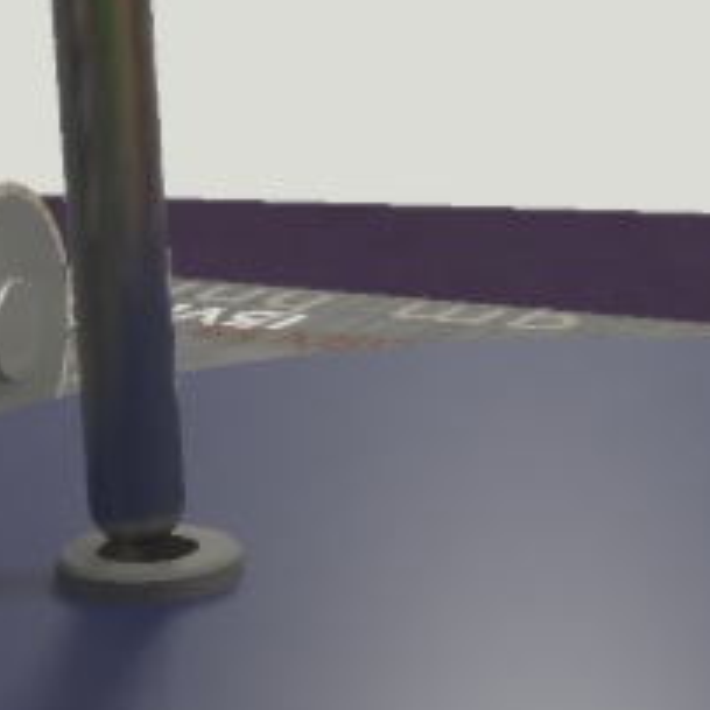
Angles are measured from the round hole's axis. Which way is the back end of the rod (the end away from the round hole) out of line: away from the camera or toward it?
Toward it
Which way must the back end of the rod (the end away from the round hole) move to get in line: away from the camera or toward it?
Away from the camera
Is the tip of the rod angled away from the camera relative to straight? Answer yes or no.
yes
